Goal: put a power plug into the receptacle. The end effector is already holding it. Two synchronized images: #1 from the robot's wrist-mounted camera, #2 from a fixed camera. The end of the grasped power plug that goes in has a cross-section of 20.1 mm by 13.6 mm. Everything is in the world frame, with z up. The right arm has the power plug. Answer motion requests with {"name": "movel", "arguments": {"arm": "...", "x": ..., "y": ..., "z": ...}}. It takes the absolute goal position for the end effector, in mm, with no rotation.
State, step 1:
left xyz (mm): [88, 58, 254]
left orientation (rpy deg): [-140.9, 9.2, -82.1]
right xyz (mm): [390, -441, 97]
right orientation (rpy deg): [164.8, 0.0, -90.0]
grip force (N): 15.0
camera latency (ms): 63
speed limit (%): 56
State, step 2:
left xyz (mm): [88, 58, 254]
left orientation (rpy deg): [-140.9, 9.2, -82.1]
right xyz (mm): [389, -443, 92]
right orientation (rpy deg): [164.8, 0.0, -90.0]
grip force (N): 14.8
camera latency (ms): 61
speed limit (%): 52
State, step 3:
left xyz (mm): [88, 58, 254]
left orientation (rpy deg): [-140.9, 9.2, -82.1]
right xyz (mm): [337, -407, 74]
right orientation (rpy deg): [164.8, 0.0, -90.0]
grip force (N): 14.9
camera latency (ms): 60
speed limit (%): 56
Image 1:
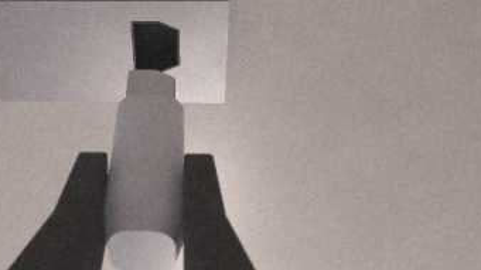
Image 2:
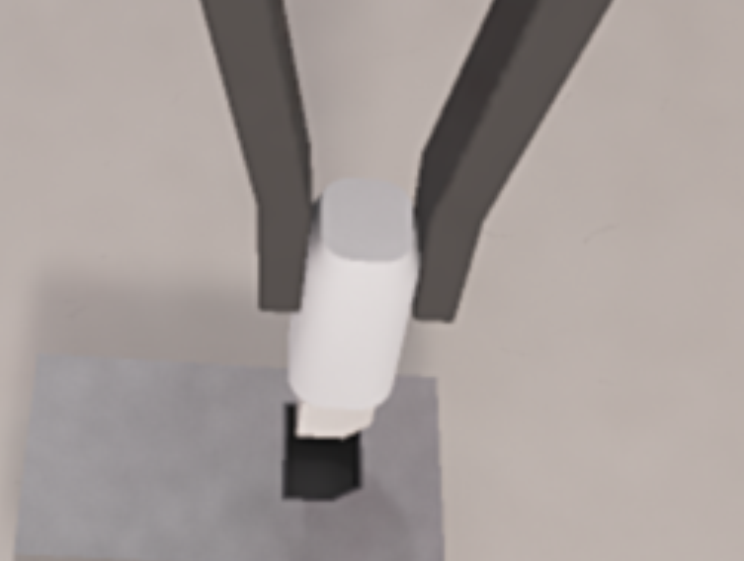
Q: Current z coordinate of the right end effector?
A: 74
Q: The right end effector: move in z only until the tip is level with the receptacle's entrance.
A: {"name": "movel", "arguments": {"arm": "right", "x": 337, "y": -407, "z": 53}}
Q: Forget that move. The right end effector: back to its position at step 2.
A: {"name": "movel", "arguments": {"arm": "right", "x": 389, "y": -443, "z": 92}}
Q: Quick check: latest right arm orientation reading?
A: [164.8, 0.0, -90.0]
